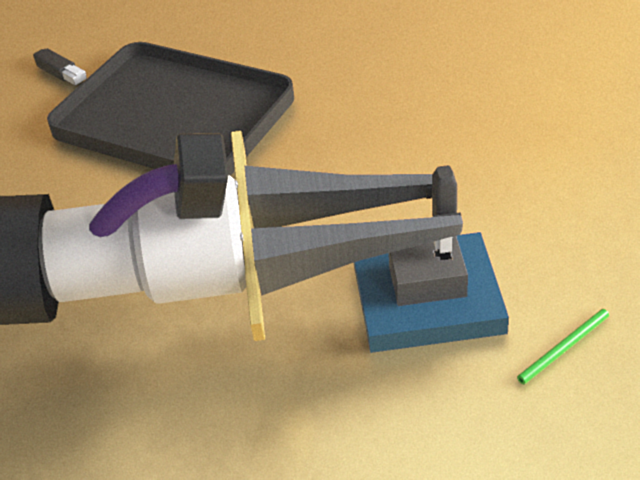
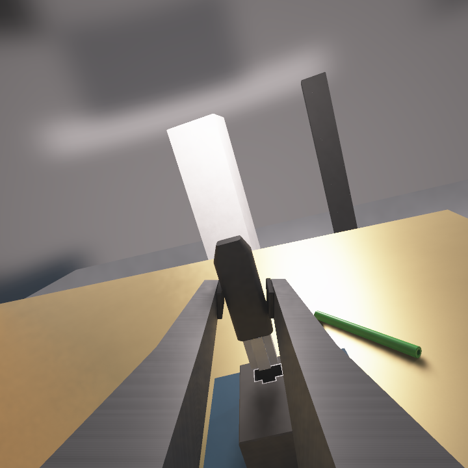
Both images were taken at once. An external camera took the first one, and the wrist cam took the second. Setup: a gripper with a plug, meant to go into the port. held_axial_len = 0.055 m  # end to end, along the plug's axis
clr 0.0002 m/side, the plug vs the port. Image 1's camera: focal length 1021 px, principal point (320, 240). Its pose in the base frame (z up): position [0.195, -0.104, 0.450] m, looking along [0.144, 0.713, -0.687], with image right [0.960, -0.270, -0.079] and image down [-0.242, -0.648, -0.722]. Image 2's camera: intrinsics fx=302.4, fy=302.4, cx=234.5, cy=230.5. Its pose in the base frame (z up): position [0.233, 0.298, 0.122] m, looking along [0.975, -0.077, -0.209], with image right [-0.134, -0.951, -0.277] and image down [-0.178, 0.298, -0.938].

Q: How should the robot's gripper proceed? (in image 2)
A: It's lined up and straight, so guide it straight in.
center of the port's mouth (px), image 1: (444, 252)
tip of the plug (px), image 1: (444, 245)
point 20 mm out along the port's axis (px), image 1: (444, 227)
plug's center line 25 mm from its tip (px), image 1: (444, 213)
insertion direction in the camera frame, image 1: [0.08, 0.72, 0.69]
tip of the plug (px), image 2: (264, 361)
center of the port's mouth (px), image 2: (268, 372)
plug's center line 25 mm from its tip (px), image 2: (248, 309)
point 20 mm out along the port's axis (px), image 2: (256, 332)
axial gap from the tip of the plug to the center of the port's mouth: 5.8 mm
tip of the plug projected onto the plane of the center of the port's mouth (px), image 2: (267, 372)
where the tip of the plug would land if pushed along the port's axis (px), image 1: (444, 252)

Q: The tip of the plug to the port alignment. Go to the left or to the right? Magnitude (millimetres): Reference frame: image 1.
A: 0.1 mm right
